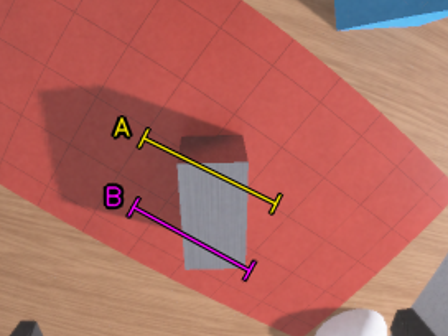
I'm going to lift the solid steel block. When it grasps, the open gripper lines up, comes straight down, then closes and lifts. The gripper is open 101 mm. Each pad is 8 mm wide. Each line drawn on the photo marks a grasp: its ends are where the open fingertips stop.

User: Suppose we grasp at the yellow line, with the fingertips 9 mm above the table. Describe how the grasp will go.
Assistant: It swings in the fingers, since they grip too far from its center of mass.
